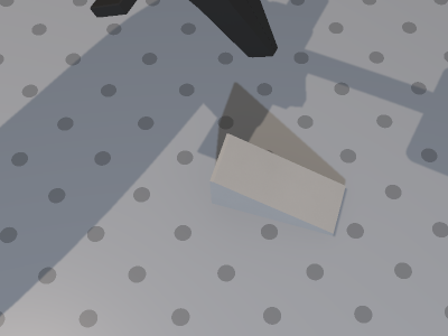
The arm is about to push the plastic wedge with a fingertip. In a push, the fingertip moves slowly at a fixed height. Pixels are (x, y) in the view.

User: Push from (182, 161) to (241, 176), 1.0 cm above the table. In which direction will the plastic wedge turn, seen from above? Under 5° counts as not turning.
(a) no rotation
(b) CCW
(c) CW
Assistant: a
